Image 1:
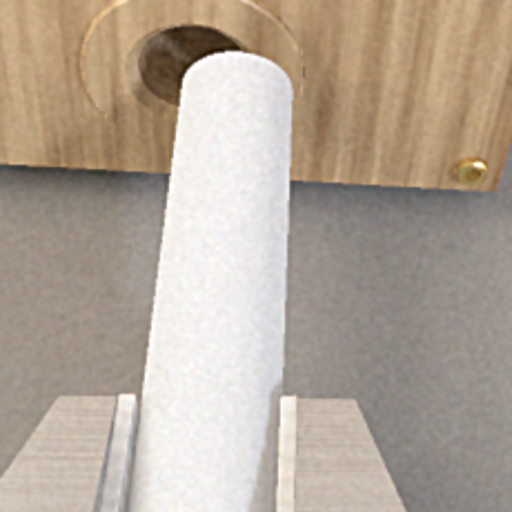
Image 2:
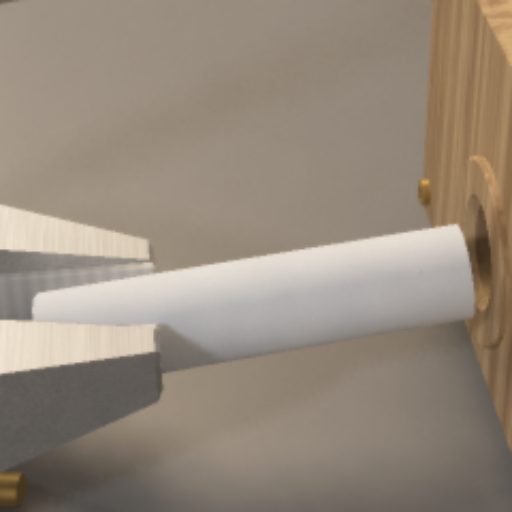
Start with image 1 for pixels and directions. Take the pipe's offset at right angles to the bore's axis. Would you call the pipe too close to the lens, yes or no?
Yes
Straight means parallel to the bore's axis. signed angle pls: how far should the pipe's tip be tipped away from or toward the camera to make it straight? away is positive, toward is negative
+5.8°
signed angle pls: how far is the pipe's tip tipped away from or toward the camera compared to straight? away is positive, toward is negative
-5.8°
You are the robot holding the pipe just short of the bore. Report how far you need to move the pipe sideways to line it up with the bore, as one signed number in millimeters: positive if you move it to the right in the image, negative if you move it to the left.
-7.0 mm
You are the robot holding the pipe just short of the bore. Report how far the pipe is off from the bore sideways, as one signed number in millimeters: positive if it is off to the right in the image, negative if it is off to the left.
+7.0 mm
